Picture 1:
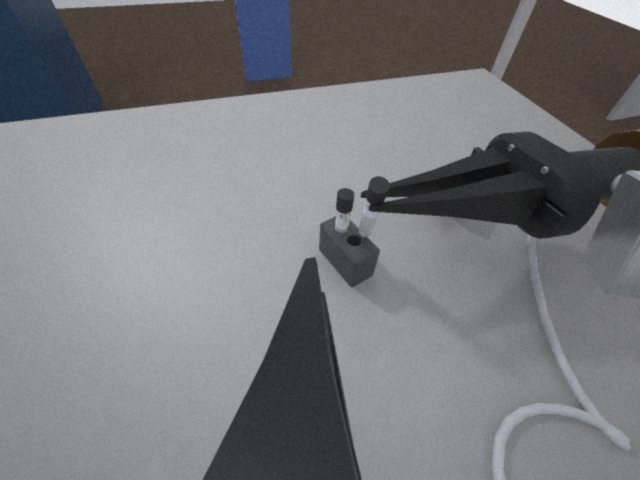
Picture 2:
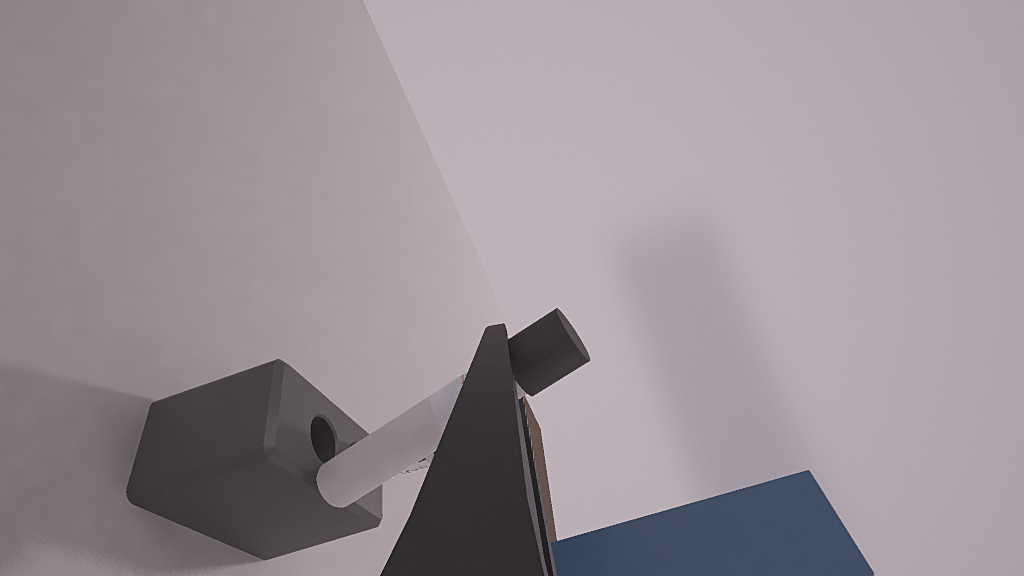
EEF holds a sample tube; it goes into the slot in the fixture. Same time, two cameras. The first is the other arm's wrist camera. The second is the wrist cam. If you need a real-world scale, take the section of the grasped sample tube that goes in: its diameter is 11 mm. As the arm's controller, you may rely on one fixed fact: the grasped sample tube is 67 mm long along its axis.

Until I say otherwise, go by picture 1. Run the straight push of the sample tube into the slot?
Not yet. Tilt the sample tube's rear end 2° to the left and 14° further from the camera, pivoting on its tip. Shift the sample tube 7.1 mm to the left and 9.9 mm nearer to the camera. Then slide it straight in.
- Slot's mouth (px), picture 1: (354,240)
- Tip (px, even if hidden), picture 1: (364,231)
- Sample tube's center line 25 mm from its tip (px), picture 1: (369,216)
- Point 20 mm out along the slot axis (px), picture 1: (357,223)
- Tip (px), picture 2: (332,486)
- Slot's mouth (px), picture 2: (325,439)
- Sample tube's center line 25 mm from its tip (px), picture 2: (417,432)
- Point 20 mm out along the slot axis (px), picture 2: (400,414)
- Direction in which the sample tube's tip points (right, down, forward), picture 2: [-0.82, 0.54, 0.17]
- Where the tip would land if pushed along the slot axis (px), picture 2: (326,488)
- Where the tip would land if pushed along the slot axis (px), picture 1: (364,232)
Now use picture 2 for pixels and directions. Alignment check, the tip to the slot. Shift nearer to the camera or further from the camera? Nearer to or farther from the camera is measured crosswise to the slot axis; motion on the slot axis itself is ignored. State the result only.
Further
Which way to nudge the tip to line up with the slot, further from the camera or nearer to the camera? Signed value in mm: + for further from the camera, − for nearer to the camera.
4.9
